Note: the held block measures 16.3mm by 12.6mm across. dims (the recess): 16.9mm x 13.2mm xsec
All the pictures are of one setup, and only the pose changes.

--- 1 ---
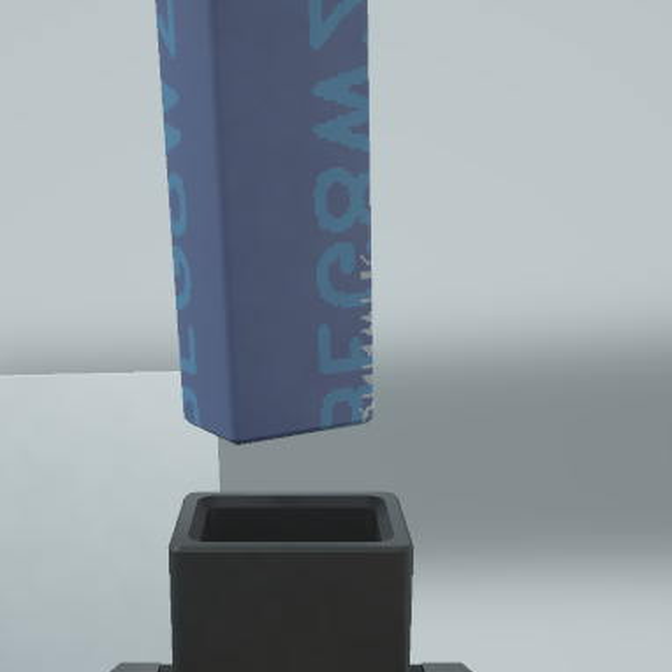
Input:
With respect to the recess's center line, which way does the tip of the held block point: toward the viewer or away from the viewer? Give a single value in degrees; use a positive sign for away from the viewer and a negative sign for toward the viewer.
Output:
0.9

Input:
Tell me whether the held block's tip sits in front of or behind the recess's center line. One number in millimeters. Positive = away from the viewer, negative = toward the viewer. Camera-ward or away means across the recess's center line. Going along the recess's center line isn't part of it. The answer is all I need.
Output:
11

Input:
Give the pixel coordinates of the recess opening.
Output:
(291, 517)

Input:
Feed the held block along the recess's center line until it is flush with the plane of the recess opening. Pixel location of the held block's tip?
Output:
(278, 485)

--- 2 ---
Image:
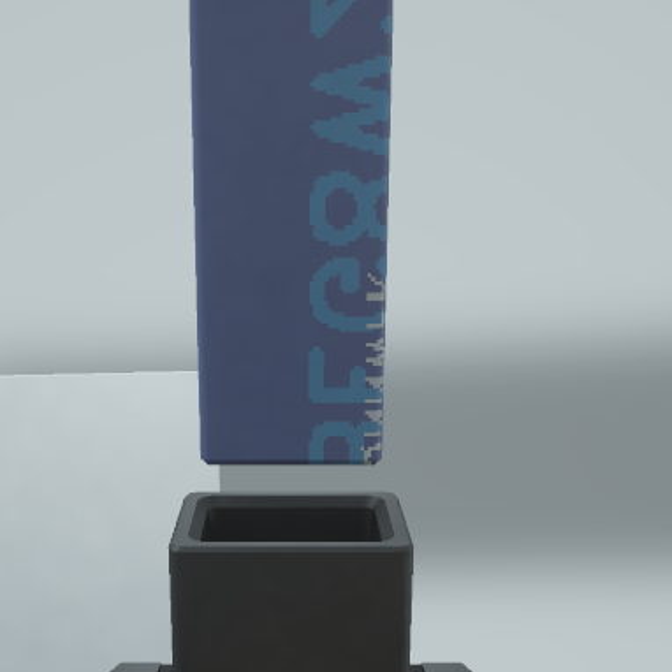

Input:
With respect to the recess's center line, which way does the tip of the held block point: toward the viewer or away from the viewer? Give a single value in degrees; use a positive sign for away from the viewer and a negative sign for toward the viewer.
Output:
0.0

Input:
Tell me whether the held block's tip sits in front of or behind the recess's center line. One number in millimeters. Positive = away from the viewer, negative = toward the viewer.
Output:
0

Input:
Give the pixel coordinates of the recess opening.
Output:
(291, 517)

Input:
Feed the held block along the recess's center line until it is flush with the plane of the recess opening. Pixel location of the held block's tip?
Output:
(291, 517)

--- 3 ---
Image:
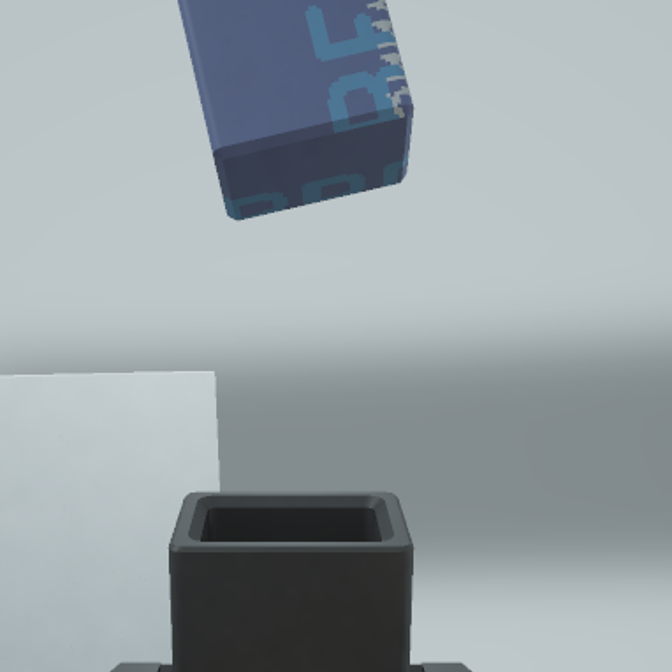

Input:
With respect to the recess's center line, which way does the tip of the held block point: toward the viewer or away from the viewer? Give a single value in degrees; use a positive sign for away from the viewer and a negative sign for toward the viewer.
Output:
-27.9

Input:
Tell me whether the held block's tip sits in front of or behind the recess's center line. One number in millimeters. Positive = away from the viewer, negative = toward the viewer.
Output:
-5

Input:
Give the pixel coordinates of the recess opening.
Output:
(291, 517)

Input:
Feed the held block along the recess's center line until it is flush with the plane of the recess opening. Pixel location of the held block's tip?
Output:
(314, 532)

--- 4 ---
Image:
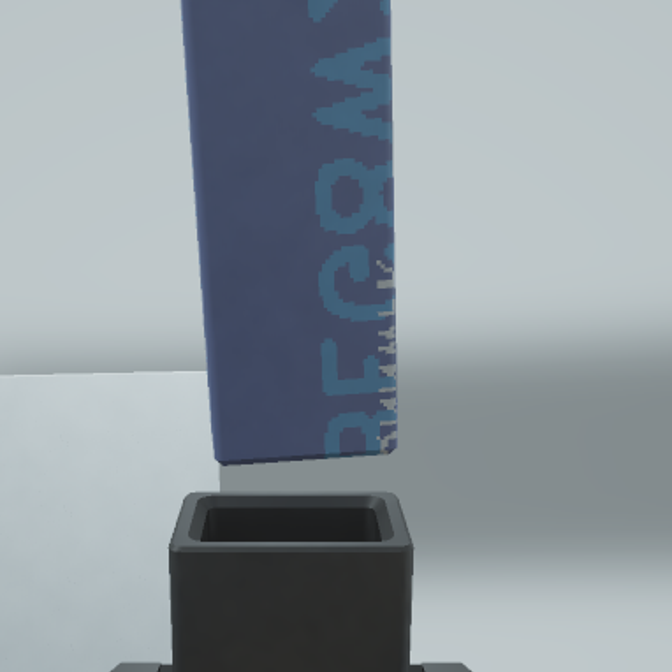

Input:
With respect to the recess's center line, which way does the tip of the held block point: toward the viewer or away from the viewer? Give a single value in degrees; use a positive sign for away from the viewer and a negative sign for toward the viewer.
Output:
1.7

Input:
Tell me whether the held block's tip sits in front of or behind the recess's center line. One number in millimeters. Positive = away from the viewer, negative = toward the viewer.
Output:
-1

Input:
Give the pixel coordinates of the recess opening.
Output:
(291, 517)

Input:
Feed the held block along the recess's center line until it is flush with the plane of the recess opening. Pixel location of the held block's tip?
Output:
(300, 521)

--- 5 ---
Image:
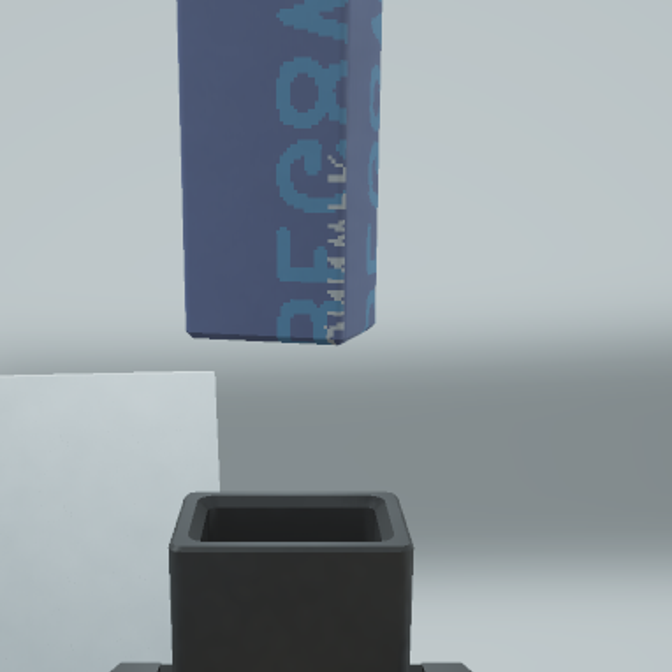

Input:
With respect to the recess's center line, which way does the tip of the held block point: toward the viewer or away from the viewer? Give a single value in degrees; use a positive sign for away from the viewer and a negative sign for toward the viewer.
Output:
0.0

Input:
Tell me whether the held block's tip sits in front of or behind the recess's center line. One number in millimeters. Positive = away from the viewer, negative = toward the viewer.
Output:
10

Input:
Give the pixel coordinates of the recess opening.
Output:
(291, 517)

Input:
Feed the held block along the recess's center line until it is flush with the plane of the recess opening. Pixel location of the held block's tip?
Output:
(283, 487)

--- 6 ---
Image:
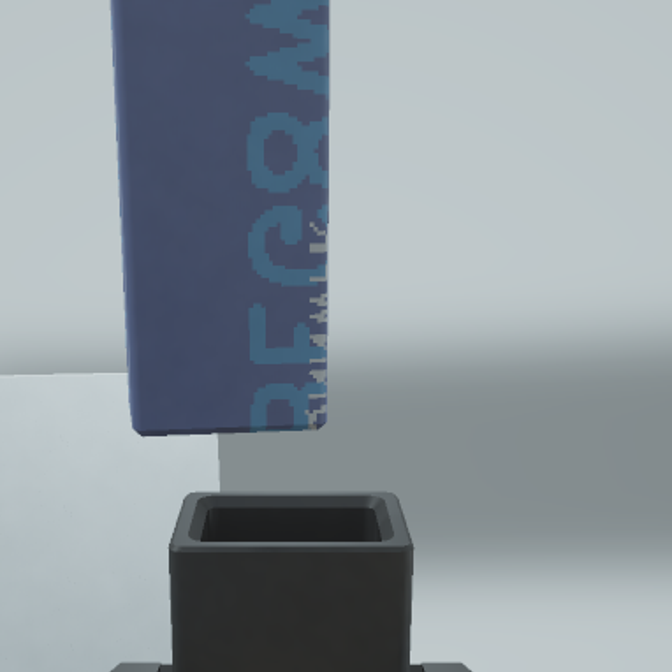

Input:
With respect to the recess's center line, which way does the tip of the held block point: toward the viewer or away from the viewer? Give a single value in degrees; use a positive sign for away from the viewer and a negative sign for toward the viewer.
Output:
0.2

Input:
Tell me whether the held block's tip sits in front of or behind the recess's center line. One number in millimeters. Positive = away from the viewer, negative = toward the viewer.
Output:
-6

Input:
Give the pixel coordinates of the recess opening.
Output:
(291, 517)

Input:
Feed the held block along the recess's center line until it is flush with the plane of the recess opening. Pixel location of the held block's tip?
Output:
(226, 537)

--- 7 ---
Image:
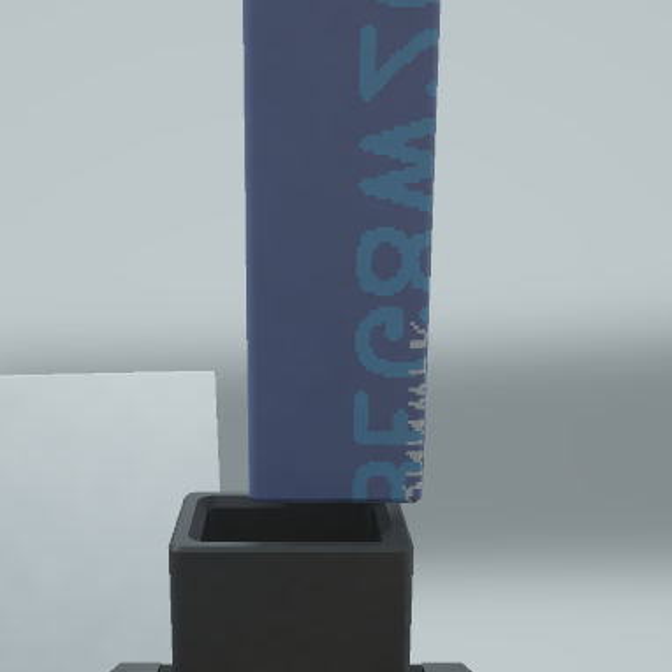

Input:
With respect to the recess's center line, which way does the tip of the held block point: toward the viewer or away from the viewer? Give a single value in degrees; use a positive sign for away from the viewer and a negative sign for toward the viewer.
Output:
0.0

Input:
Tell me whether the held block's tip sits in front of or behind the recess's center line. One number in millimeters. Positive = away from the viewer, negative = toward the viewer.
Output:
3

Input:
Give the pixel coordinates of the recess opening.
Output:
(291, 517)

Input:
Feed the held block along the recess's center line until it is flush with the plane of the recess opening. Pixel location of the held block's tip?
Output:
(333, 506)

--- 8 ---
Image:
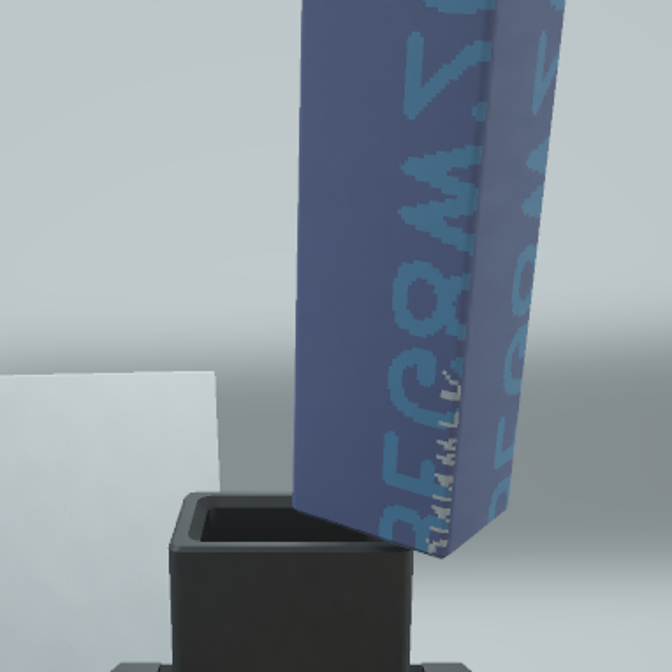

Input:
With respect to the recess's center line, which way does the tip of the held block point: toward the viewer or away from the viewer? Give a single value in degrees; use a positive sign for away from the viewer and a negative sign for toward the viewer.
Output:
9.4

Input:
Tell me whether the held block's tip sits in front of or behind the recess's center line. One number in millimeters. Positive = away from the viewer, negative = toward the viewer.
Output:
-3

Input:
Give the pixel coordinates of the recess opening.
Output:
(291, 517)

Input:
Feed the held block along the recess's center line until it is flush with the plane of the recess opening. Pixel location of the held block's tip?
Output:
(399, 529)
